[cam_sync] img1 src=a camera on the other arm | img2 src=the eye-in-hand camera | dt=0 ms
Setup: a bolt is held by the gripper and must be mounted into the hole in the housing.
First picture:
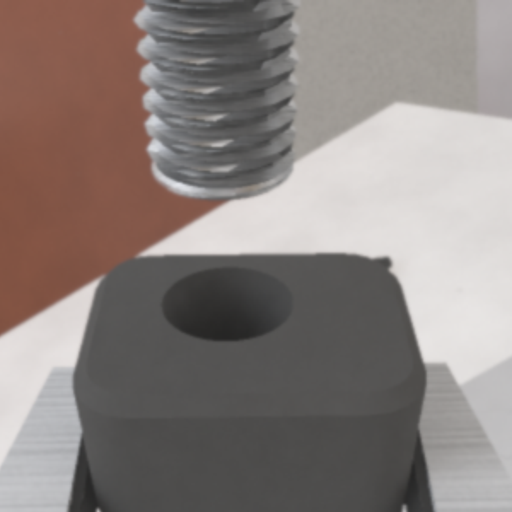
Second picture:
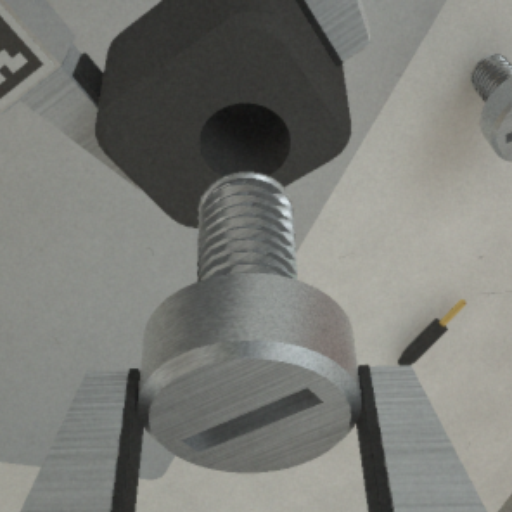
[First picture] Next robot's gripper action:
It's lined up and straight, so push it straight in.
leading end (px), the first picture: (223, 170)
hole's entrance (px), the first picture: (227, 302)
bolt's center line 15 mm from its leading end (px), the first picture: (218, 21)
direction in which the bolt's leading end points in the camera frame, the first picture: [0.00, 0.75, 0.67]
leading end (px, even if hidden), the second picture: (246, 208)
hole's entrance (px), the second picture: (245, 144)
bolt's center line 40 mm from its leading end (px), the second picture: (249, 403)
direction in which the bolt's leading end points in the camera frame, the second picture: [-0.01, -0.82, 0.57]
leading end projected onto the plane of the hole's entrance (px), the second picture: (245, 144)
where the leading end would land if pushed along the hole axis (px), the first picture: (227, 302)
